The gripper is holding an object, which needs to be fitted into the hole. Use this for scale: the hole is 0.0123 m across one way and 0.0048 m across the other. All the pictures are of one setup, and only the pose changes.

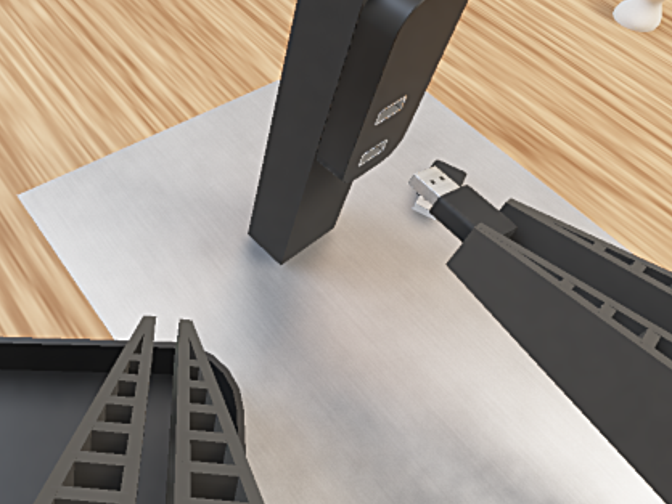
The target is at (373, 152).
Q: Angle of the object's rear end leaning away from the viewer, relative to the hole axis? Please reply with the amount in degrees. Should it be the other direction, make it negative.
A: -4
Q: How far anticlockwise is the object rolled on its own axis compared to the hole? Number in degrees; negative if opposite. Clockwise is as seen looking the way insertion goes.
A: -14

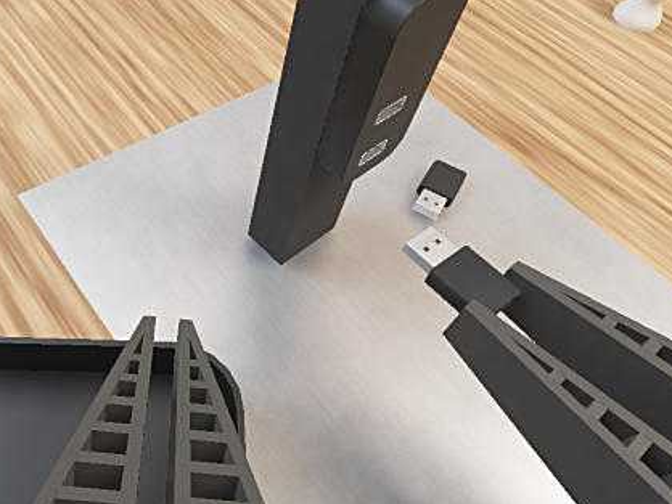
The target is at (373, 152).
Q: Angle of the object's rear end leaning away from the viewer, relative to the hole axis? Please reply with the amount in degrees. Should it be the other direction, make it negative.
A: -4
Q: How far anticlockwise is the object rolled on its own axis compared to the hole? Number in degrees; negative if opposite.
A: 0

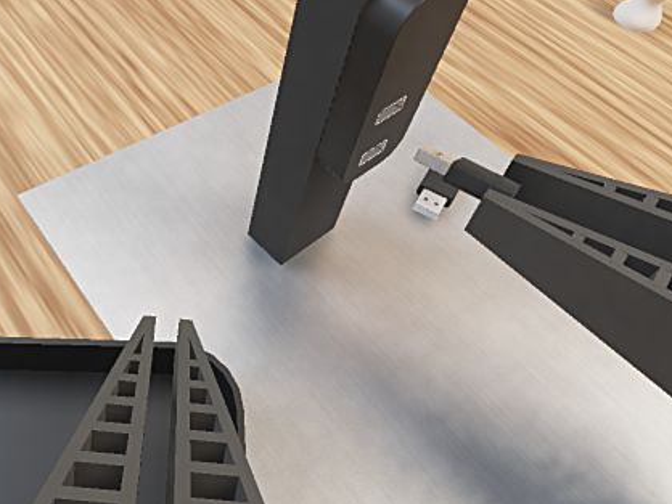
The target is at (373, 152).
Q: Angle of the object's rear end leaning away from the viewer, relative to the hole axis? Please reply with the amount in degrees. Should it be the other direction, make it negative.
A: 5
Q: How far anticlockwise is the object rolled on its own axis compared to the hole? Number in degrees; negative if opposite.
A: -30

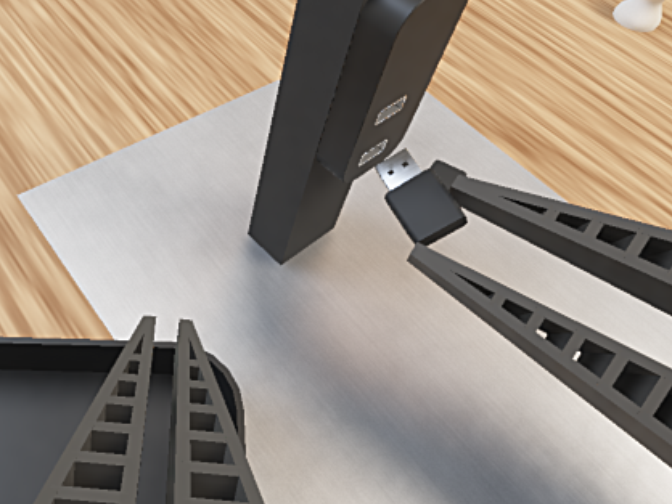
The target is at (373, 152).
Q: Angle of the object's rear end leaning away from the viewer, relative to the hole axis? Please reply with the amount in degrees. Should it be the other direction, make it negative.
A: -14
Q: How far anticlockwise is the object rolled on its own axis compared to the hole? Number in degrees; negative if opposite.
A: 32

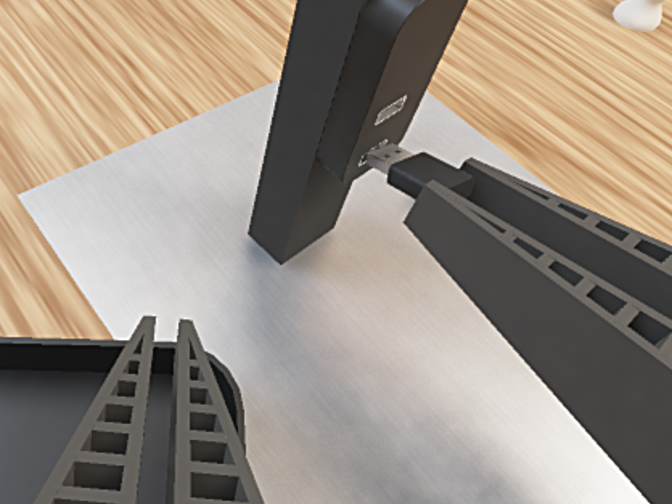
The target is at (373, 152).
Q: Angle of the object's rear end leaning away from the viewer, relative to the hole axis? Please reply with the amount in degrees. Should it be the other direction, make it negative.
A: -17
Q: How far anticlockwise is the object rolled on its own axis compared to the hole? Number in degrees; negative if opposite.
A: -6

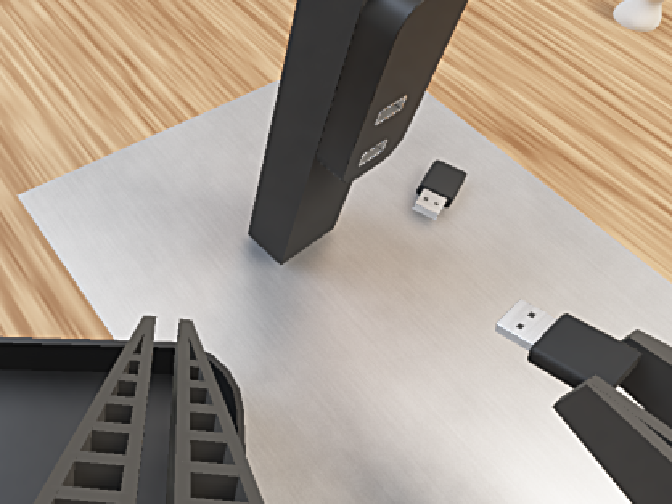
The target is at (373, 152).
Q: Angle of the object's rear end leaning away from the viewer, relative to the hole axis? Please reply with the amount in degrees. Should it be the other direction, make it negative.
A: -14
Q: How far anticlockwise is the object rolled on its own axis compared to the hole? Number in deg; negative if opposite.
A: 12
